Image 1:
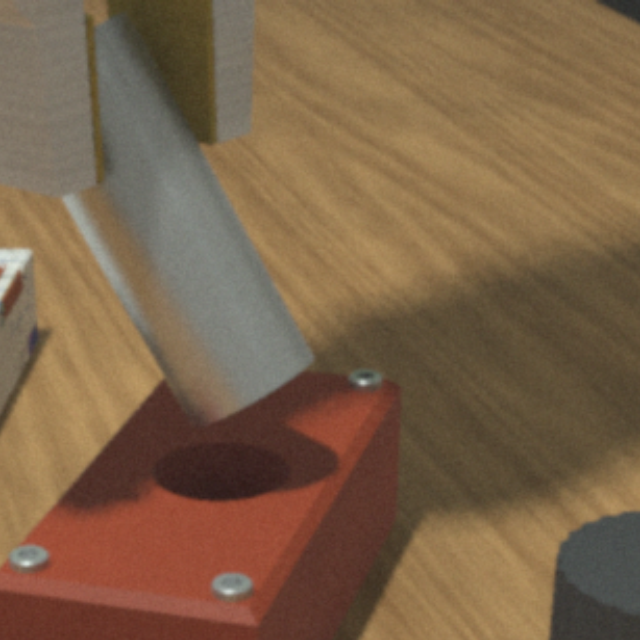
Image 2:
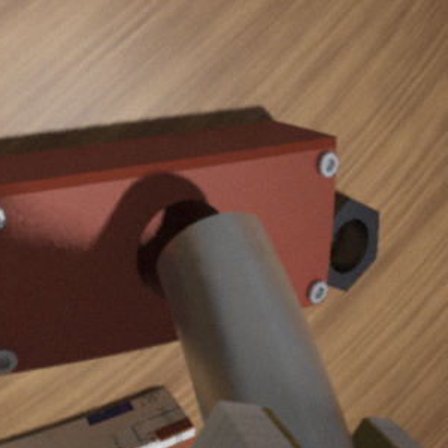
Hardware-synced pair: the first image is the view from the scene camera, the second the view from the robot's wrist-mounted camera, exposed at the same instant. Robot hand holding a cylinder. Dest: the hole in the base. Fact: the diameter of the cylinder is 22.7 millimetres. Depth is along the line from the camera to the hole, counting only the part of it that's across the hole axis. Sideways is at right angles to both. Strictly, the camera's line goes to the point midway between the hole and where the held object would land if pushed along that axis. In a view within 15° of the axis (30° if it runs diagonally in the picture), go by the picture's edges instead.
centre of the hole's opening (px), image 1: (220, 471)
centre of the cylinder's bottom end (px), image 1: (252, 391)
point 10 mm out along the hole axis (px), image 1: (220, 415)
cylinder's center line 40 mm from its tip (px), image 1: (127, 165)
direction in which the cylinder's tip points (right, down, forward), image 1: [0.49, 0.82, 0.30]
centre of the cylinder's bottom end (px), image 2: (211, 251)
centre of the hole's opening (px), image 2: (184, 251)
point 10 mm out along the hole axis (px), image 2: (205, 267)
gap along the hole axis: 14.3 mm
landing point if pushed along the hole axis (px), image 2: (179, 229)
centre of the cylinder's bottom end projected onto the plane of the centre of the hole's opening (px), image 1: (253, 472)
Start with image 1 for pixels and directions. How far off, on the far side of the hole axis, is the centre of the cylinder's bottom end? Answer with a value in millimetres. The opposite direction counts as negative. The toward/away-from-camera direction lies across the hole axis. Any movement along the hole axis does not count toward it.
-0.5
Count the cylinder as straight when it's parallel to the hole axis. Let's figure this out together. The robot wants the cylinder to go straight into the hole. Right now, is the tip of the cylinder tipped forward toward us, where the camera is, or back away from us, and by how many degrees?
Forward toward us, 14 degrees.
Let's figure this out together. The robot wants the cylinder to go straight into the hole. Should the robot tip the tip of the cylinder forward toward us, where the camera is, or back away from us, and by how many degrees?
Back away from us, 14 degrees.
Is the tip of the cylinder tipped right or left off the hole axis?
right
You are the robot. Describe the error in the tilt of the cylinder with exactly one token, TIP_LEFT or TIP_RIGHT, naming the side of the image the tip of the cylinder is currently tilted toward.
TIP_RIGHT
